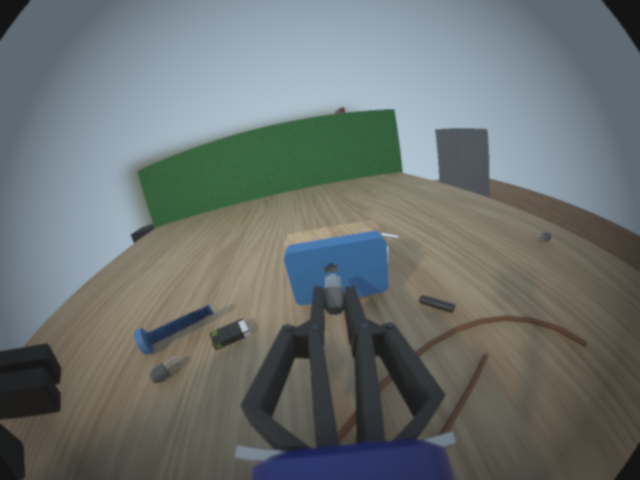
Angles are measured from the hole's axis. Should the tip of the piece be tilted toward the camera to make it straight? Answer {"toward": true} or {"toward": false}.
{"toward": false}

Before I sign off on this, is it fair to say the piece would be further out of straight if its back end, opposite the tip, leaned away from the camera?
Yes

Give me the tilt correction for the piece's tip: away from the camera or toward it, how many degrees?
Away from the camera, 9°

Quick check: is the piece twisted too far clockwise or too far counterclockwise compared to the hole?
clockwise

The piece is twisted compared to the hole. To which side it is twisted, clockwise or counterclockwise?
Clockwise

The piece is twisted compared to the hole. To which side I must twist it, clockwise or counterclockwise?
Counterclockwise

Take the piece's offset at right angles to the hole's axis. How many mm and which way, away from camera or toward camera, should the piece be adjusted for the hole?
3.3 mm away from the camera.

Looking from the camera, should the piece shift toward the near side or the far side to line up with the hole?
Far side

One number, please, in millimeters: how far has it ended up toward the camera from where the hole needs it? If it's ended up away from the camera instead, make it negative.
+3.3 mm
